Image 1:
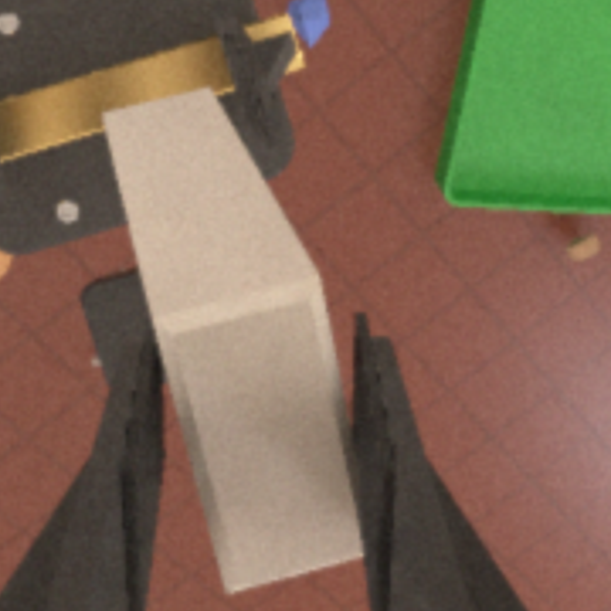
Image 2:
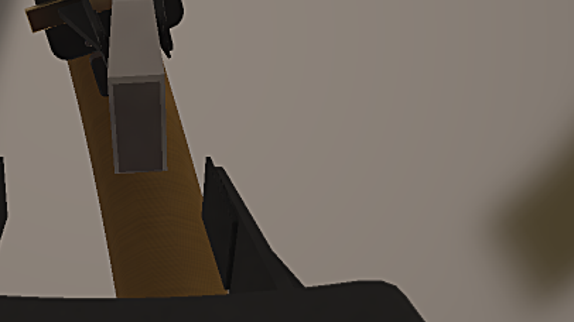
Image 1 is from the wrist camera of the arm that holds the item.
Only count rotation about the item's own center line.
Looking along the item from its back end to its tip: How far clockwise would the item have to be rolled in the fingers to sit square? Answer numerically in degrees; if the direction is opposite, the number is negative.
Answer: 12
